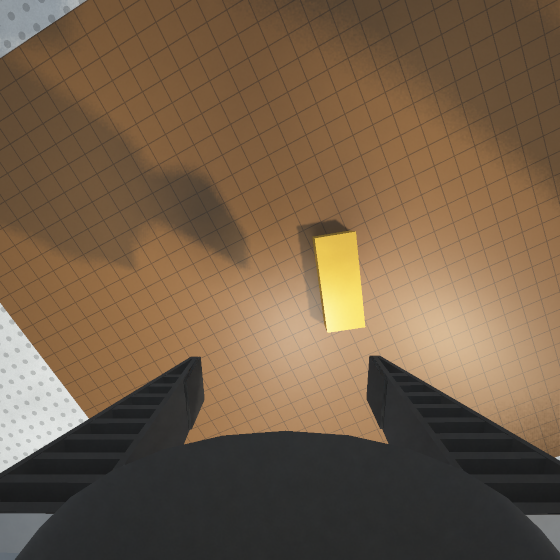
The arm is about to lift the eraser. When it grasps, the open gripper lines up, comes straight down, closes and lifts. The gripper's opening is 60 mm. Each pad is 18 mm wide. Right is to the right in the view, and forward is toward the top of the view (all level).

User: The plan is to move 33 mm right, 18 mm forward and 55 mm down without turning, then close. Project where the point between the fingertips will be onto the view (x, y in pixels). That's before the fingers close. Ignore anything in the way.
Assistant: [343, 290]

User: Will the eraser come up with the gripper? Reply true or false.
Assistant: false
